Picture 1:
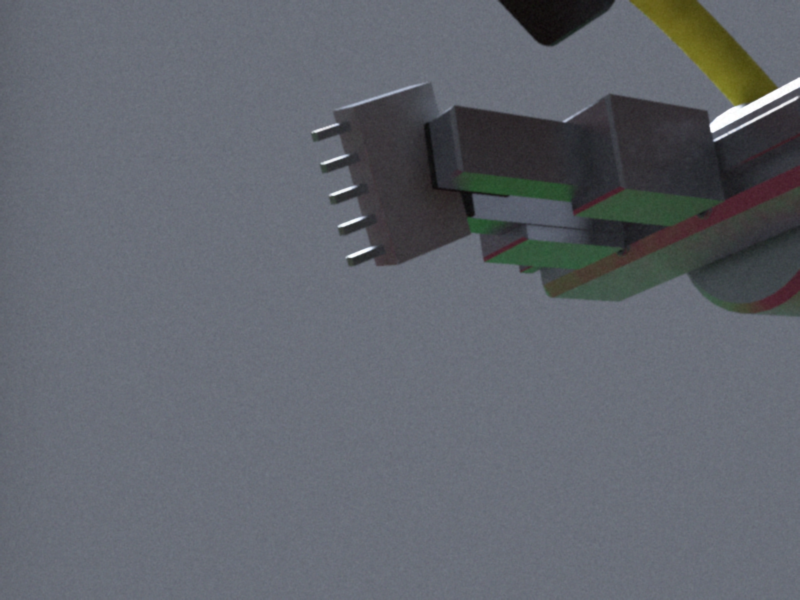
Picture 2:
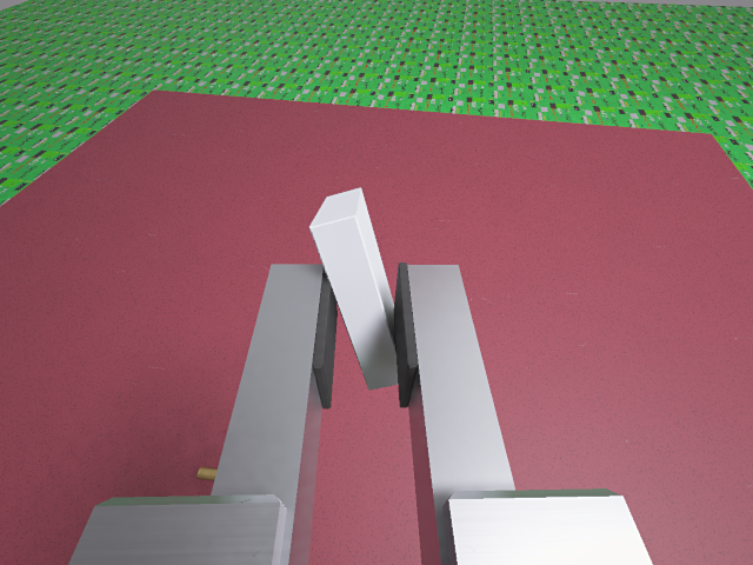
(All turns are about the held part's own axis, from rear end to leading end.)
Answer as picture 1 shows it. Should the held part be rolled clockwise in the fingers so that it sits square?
No

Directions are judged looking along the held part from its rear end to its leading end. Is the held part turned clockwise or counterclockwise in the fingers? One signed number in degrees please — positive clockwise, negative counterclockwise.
-15.9

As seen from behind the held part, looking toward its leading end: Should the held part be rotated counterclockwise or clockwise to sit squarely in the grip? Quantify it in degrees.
15.9 degrees clockwise

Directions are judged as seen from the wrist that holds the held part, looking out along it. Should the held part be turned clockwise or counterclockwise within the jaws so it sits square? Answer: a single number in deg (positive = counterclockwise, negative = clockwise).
-15.9

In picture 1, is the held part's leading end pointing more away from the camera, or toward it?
Toward
